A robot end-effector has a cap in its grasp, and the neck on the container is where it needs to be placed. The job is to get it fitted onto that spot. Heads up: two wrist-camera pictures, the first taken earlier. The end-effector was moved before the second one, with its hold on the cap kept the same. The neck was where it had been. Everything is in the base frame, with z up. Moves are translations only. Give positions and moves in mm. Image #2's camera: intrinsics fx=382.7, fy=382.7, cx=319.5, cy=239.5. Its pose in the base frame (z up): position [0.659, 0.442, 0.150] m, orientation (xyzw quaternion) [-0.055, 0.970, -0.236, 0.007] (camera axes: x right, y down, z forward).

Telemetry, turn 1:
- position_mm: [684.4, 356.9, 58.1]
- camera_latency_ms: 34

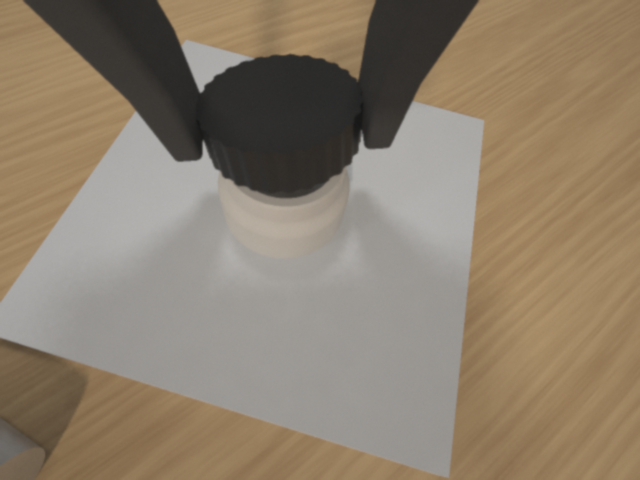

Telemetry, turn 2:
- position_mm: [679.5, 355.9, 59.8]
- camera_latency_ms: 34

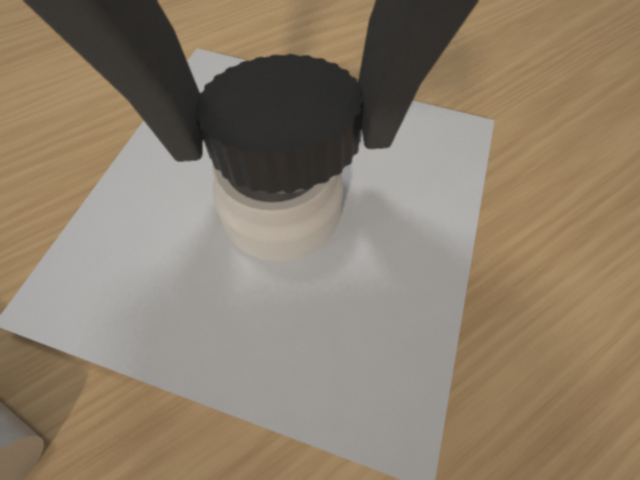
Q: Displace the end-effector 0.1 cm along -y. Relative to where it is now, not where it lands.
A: [0.0, -1.0, 0.0]
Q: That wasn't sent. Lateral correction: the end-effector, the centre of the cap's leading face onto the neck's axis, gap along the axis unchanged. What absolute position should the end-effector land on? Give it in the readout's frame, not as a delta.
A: [683.7, 356.6, 59.8]
